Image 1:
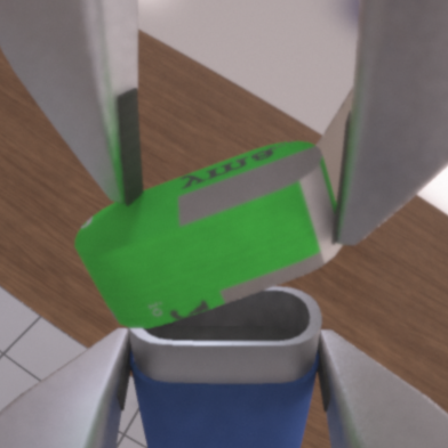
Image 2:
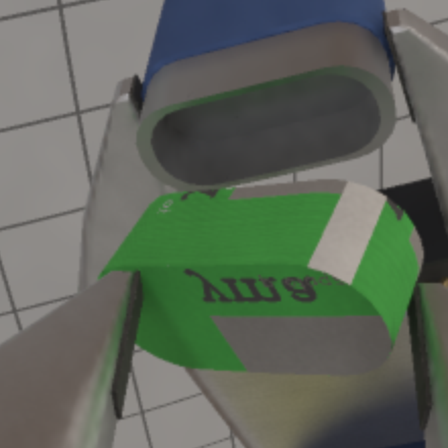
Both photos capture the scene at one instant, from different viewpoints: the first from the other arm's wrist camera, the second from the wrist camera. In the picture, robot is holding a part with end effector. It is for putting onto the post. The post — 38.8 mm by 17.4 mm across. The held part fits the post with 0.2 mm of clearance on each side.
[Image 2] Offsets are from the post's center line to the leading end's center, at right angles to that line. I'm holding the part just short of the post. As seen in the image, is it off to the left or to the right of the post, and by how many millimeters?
To the right, 2.2 mm

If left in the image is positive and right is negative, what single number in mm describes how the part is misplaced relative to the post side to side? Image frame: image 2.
-2.2 mm

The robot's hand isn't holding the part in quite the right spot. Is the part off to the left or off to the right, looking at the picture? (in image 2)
It's off to the right.

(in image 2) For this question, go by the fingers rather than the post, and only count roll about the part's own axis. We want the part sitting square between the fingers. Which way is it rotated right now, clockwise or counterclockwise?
Right now it's rotated counterclockwise, by 27°.

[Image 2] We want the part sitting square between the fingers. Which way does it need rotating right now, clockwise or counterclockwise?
It needs rotating clockwise, by 27°.

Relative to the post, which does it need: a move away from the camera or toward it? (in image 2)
toward

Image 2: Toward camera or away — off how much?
5.7 mm away from the camera.

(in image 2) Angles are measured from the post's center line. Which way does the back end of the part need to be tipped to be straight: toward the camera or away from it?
The back end needs to be tipped toward the camera.

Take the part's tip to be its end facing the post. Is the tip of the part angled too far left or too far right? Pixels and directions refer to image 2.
Too far right

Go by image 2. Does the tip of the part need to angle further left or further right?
Further left

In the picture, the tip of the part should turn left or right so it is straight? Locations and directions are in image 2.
left

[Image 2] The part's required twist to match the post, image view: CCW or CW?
CW

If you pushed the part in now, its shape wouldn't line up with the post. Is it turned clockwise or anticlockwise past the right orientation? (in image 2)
It's turned anticlockwise past it.

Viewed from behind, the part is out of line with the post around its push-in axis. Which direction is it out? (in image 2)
Counterclockwise
